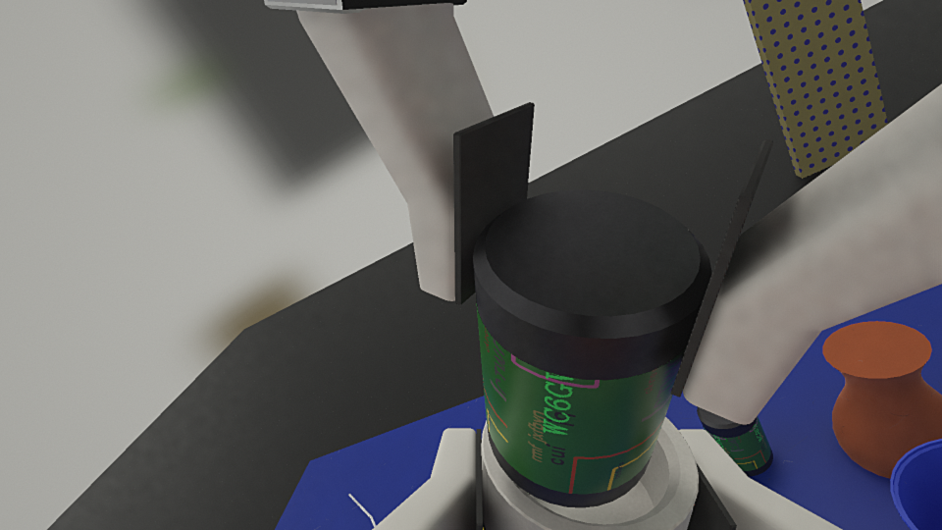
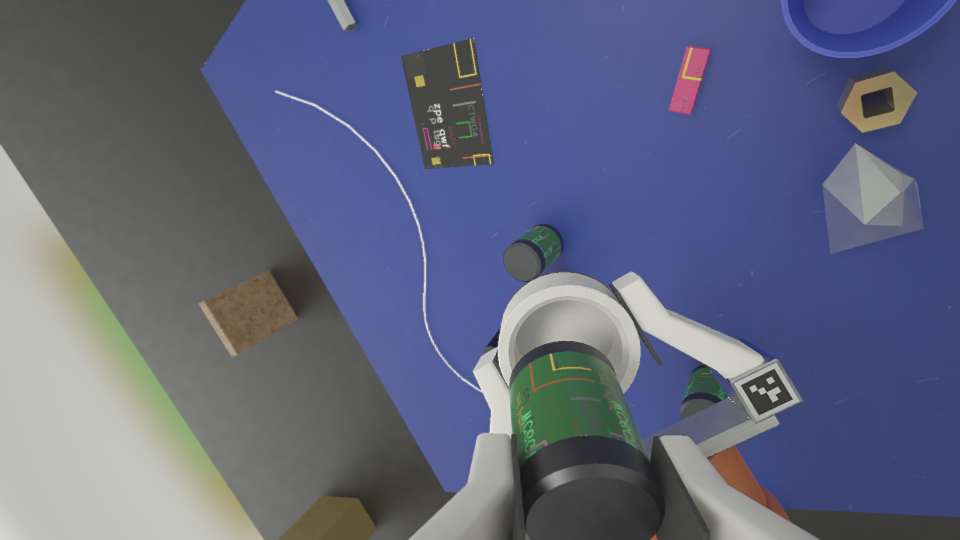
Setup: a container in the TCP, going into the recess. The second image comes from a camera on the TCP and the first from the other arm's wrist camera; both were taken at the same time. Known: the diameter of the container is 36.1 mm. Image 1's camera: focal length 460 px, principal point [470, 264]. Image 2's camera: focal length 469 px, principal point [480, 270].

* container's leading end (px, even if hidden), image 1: [566, 429]
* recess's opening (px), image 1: [585, 444]
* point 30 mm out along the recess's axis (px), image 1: [599, 341]
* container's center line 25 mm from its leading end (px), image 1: [574, 358]
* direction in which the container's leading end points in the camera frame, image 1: [0.07, 0.77, 0.63]
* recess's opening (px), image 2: [568, 353]
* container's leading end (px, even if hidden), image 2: [561, 380]
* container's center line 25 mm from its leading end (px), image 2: [573, 436]
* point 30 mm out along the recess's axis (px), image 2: [577, 392]
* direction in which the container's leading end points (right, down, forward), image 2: [0.01, -0.44, 0.90]
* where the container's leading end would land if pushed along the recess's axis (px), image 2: [559, 370]
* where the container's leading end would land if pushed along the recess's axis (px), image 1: [563, 457]
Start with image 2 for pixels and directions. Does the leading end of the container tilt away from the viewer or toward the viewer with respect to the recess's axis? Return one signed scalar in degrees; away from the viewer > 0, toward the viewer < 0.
-15
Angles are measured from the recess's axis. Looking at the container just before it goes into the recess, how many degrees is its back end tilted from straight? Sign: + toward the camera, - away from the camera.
-15°
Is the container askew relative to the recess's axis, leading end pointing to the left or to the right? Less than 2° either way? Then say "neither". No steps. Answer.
neither
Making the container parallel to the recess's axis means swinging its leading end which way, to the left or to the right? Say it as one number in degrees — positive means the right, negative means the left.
1
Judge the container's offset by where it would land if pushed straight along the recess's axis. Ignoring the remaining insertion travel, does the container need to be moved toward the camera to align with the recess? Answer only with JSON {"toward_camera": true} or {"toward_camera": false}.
{"toward_camera": true}
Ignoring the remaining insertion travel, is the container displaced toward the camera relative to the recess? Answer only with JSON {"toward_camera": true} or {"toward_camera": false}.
{"toward_camera": false}
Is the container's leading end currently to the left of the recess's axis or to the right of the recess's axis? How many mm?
4 mm left
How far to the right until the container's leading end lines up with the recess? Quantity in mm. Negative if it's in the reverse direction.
4
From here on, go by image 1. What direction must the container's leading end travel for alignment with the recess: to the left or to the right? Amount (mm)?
5 mm right
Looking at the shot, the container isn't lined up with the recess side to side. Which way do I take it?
Right
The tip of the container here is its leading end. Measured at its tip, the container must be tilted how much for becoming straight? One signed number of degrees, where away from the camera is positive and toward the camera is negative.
-15°
